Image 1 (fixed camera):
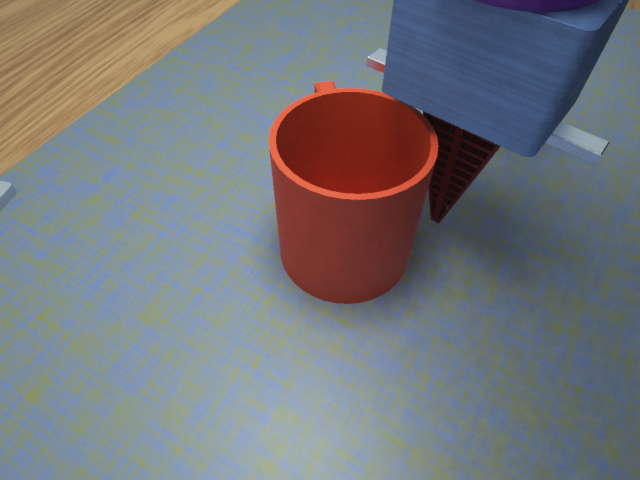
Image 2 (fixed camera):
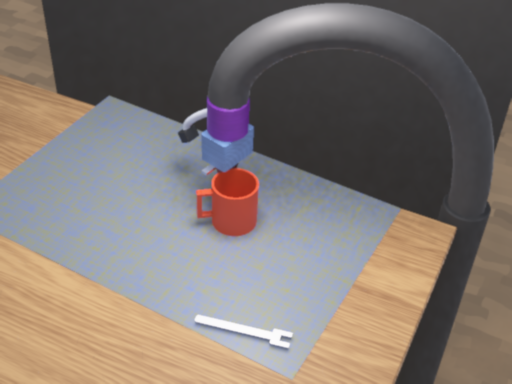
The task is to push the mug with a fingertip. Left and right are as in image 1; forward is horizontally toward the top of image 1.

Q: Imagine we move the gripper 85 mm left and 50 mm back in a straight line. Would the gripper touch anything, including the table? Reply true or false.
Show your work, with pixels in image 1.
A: Path of the gripper's tip: (438, 217) to (307, 281)
Height above the table: 11 mm to 11 mm
After 3 mm, a finger hits the mug at (418, 111).
Answer: true
